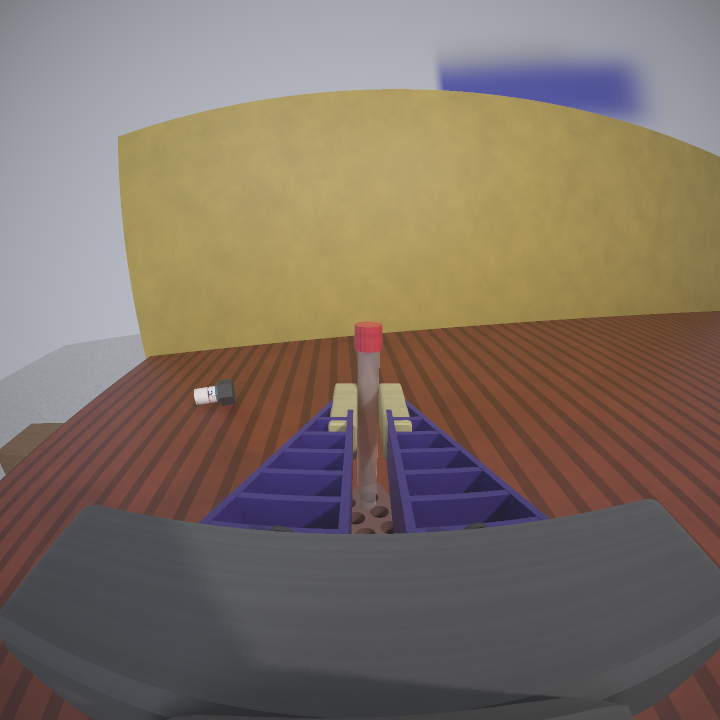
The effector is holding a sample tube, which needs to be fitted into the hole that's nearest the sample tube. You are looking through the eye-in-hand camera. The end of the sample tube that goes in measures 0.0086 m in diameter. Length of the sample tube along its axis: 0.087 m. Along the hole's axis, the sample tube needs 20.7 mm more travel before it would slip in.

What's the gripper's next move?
It's lined up and straight, so guide it straight in.
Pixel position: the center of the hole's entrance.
(365, 534)
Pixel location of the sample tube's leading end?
(366, 504)
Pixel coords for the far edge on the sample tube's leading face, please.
(366, 499)
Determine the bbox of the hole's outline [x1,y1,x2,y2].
[355, 527, 375, 541]
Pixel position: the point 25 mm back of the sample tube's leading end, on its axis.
(367, 461)
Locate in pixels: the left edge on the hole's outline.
(355, 534)
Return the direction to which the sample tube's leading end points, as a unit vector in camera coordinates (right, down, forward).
[0.00, 0.95, 0.30]
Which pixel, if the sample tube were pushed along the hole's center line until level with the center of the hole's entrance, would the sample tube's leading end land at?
(366, 534)
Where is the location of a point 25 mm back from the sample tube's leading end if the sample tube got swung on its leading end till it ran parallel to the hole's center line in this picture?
(367, 461)
